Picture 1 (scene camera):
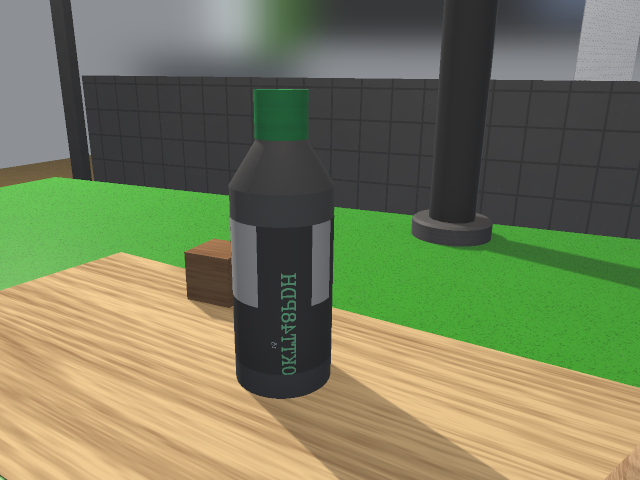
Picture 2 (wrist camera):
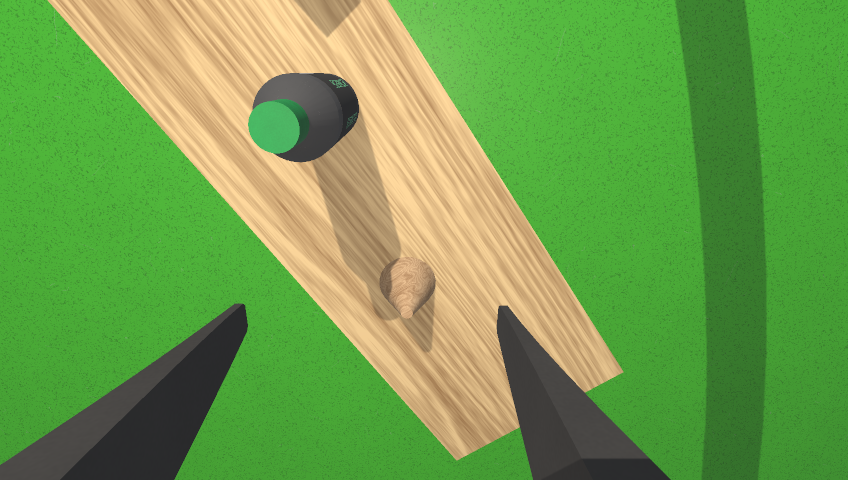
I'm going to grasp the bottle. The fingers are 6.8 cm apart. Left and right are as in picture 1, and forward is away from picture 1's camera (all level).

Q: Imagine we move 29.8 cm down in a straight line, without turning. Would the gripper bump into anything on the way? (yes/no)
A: yes
